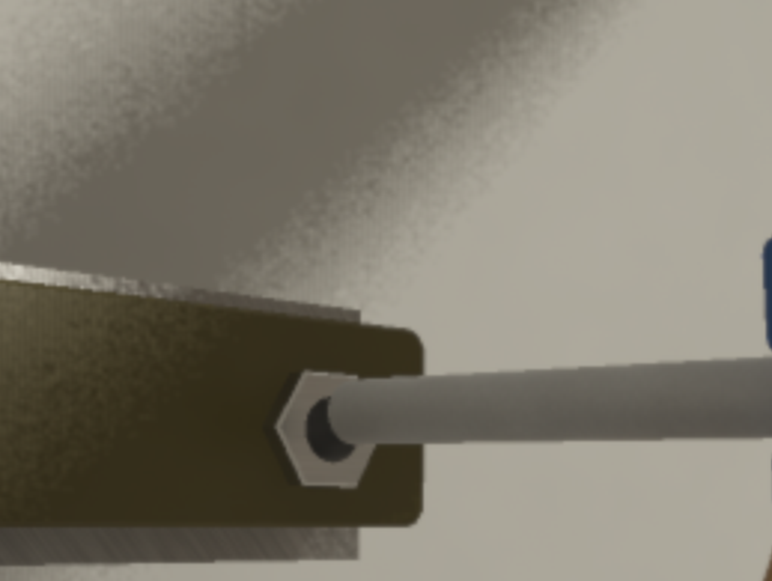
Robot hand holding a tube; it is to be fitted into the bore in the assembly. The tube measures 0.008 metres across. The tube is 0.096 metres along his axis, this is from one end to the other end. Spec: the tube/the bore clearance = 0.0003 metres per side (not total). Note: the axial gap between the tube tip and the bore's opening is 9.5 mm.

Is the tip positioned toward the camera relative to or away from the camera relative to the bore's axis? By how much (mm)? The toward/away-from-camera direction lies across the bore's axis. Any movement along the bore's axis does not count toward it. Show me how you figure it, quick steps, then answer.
Tip at (354, 412), bore at (332, 429)
Gap along the axis ≈ 9.5 mm
Pushed straight in, it lands at (308, 415)
Its miss has a component of 23.5 px toward the camera
Scale that way ≈ 6.45 px/mm
Offset = 23.5 / 6.45 = 3.6 mm
So: Toward, 3.6 mm
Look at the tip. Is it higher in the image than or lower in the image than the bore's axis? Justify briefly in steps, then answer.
Tip at (354, 412), bore at (332, 429)
Gap along the axis ≈ 9.5 mm
Pushed straight in, it lands at (308, 415)
Its miss has a component of 15.9 px up in the image
Scale that way ≈ 7.84 px/mm
Offset = 15.9 / 7.84 = 2.0 mm
So: Higher
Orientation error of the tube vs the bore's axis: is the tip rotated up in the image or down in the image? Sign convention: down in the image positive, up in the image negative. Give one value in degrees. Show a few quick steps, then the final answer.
Tip at (354, 412)
50 mm back along its center line: (658, 401)
If it were straight, that would be at (658, 394)
The difference has a component of 6.8 px down in the image
At about 9.7 px/mm, that's 6.8 / 9.7 = 0.7 mm
Its tail end leans asin(0.7 / 50) = 1° that way, so its tip points up in the image
So: -1
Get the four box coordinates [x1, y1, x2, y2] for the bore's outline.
[305, 396, 359, 462]
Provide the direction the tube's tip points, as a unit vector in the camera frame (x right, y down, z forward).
[-0.77, -0.02, 0.64]
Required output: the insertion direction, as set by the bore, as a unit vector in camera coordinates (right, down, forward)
[-0.77, -0.01, 0.64]
